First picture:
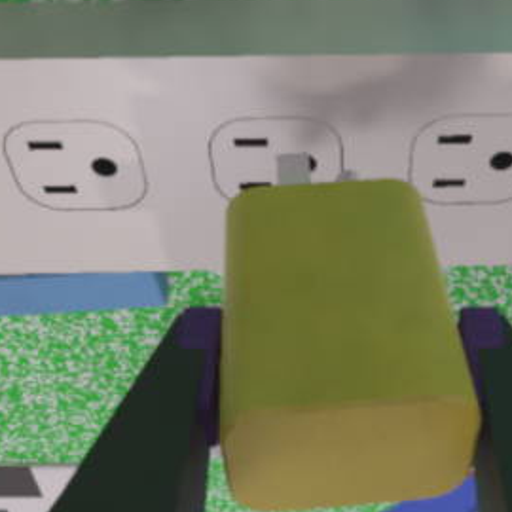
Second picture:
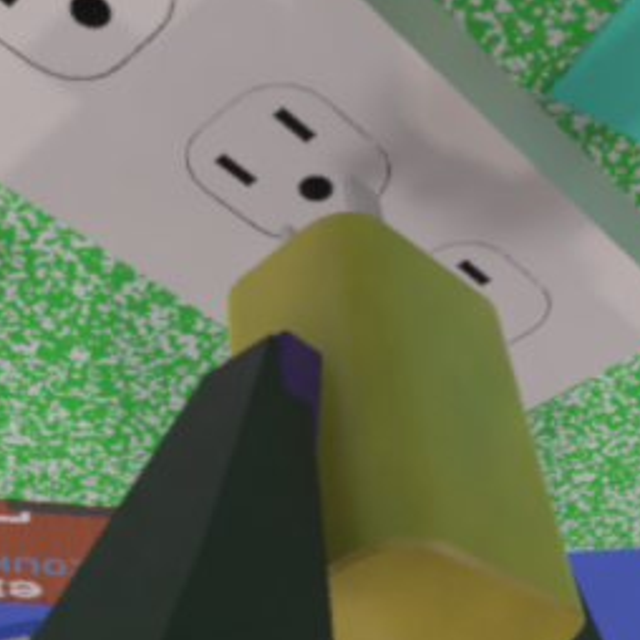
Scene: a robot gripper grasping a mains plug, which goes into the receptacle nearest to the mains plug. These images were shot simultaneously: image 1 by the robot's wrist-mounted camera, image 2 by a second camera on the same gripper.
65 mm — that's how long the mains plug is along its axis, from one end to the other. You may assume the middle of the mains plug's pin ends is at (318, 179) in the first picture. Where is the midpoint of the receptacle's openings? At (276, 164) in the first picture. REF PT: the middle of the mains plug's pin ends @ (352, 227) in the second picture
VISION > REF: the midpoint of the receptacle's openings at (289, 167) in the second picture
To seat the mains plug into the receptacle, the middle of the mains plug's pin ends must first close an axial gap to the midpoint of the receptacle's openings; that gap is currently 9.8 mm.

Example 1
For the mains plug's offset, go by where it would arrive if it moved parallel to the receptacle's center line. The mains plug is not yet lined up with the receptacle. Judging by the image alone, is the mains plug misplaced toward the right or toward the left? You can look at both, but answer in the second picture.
Toward the right
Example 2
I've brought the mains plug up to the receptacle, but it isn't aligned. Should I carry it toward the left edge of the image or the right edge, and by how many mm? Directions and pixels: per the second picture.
The left edge, 9.7 mm
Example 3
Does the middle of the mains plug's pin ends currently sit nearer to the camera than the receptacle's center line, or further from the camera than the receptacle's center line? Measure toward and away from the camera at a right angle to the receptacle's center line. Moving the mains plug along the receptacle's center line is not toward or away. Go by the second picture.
Further
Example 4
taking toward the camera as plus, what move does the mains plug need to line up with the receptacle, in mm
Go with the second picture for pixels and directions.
+3.1 mm
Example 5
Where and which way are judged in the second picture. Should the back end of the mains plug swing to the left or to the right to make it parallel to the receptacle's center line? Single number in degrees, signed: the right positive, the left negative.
-6
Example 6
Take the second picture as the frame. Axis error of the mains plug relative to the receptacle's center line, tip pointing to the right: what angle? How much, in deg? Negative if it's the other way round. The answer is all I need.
-6
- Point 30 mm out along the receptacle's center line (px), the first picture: (271, 270)
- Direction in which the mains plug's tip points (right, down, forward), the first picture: [-0.09, -0.65, 0.76]
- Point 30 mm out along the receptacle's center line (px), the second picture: (281, 312)
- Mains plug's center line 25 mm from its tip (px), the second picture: (374, 354)
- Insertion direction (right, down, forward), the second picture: [-0.03, -0.73, 0.69]
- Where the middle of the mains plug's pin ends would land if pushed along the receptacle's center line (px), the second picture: (351, 184)
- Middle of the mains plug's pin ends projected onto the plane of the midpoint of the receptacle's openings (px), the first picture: (318, 147)
